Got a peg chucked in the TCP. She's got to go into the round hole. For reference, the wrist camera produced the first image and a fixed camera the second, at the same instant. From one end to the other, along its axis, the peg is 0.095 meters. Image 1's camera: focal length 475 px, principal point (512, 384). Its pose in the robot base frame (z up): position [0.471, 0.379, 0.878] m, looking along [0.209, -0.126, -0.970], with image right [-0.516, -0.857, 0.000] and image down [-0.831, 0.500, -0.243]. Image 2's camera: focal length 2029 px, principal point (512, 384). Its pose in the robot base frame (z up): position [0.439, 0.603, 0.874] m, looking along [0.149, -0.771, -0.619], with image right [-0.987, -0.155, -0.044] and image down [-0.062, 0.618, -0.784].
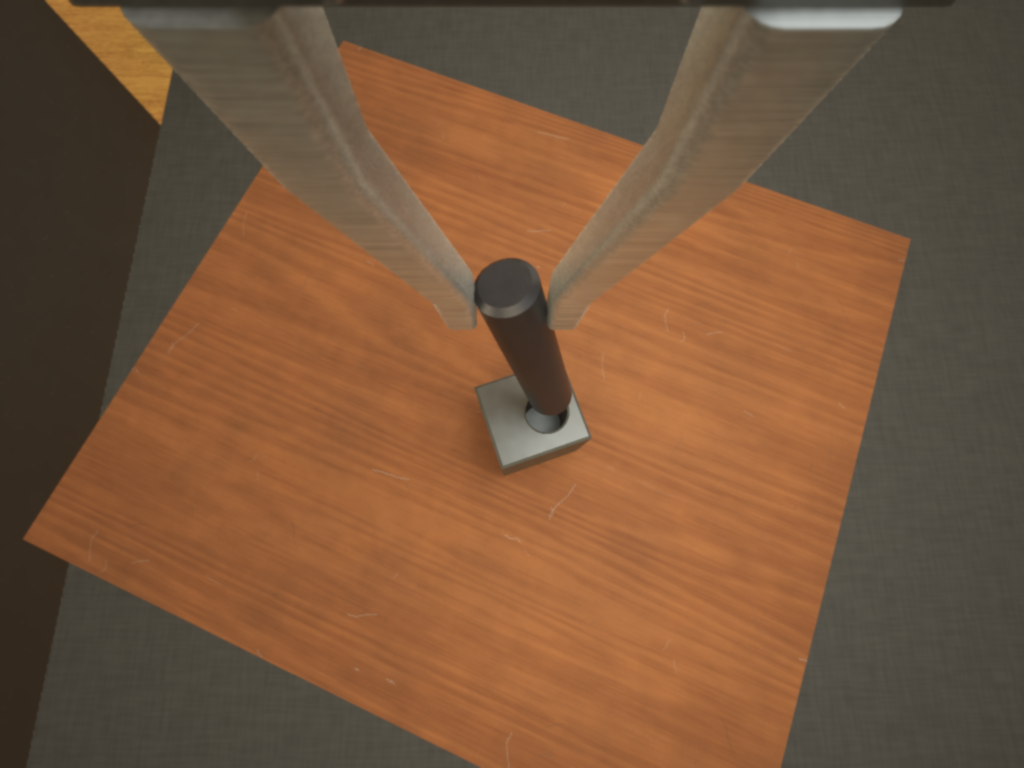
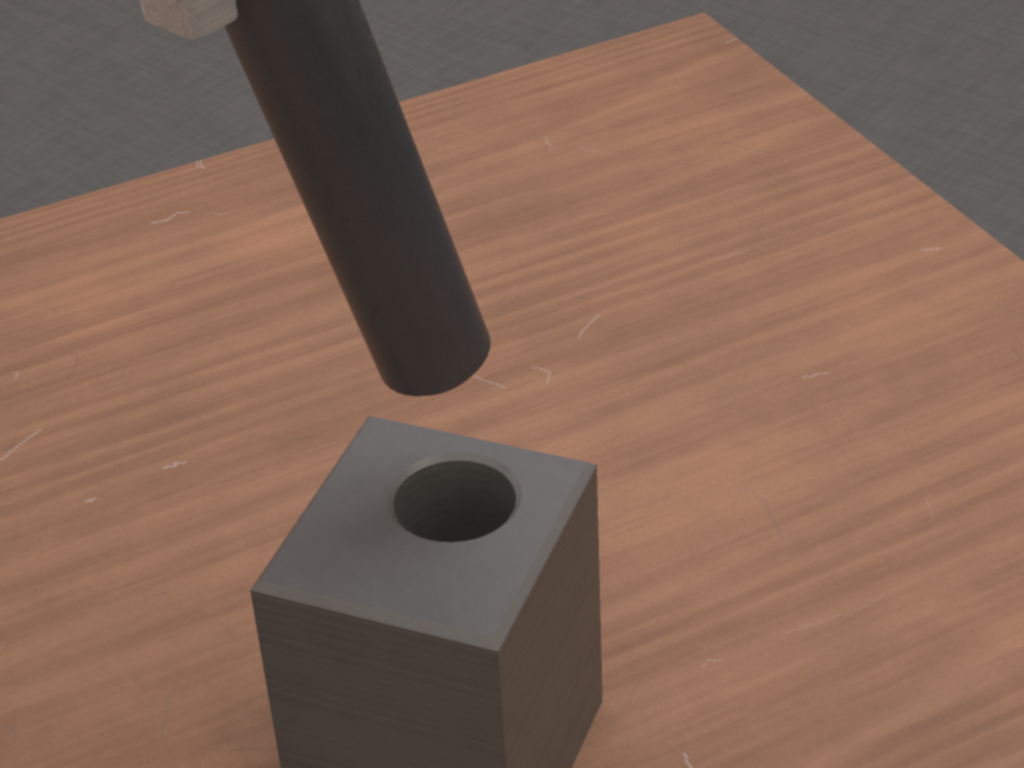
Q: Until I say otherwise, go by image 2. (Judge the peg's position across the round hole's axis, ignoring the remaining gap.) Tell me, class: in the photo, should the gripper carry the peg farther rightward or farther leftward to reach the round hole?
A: It should carry it farther rightward.
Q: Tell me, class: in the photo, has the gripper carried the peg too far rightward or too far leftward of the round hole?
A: It has carried it too far leftward.
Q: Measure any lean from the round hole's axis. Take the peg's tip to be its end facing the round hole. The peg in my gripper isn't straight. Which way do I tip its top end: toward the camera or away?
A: Away from the camera.
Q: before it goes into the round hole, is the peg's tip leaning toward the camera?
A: no
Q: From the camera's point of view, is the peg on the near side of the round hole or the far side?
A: The far side.
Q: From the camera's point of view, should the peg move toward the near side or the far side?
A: Toward the near side.
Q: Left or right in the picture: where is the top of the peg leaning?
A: Left
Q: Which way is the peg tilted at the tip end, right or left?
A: Right
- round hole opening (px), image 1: (546, 411)
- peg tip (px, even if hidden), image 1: (550, 396)
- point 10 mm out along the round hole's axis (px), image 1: (547, 407)
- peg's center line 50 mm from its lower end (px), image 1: (532, 350)
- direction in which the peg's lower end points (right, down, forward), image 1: [0.21, 0.36, 0.91]
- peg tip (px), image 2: (438, 363)
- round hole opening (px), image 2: (454, 496)
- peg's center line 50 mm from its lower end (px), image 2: (341, 129)
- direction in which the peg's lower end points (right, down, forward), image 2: [0.27, 0.70, 0.66]
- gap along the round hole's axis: 29.2 mm
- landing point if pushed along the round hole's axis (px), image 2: (449, 493)
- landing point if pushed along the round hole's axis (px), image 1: (546, 408)
